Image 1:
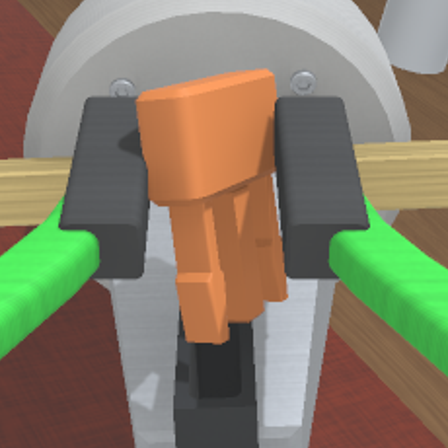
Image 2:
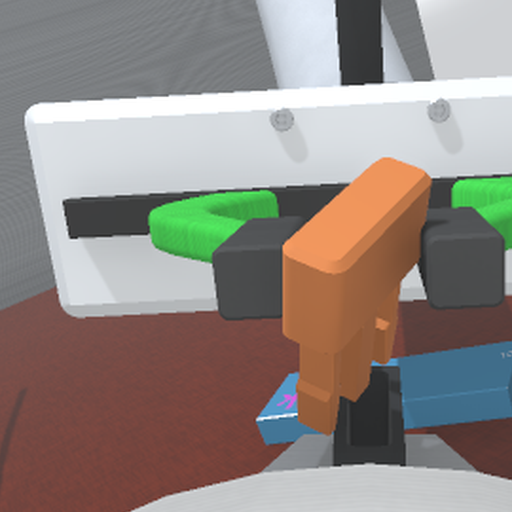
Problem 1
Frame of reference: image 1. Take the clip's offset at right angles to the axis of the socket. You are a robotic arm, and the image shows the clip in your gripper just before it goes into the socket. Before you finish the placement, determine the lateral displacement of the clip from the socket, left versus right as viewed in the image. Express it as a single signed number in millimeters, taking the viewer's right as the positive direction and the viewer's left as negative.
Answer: +3 mm
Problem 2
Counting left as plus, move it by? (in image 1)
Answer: 3 mm
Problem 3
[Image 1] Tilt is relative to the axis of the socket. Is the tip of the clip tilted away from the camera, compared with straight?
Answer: No
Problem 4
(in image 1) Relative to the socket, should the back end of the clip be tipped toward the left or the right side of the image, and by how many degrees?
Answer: Toward the right side, 4.5 degrees
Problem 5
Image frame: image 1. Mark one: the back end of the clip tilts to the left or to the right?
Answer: left
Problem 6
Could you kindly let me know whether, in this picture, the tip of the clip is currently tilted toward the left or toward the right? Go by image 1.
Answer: The tip is tilted toward the right.
